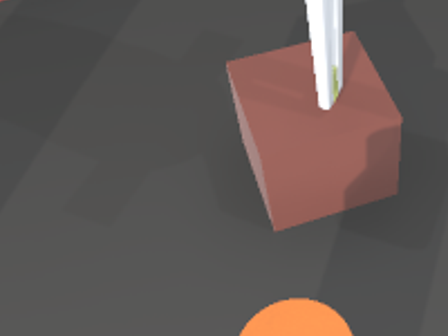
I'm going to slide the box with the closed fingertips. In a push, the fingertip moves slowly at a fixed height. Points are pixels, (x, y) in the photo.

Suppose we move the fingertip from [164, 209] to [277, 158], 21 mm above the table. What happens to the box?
It slides along with almost no turn.
